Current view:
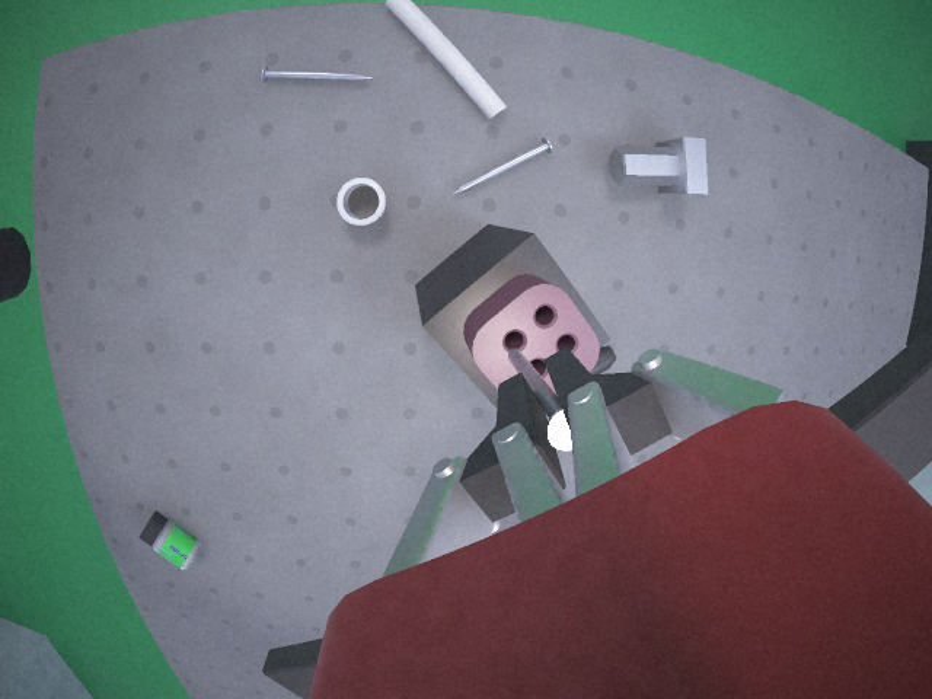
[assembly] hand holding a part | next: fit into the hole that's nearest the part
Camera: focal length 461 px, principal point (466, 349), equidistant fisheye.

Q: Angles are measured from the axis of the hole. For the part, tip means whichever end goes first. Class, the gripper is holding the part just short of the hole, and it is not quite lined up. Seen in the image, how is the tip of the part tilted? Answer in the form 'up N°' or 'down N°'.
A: down 2°
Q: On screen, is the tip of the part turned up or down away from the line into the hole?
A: down
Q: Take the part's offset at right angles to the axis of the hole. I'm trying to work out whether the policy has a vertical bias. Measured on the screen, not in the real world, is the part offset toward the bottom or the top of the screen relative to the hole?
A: Bottom
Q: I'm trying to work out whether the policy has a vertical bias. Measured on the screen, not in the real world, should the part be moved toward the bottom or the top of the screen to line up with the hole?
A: Top
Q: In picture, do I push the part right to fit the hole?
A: Yes
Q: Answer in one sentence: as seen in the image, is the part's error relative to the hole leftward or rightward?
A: Its error is leftward.
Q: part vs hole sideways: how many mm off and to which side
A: 1.7 mm, left
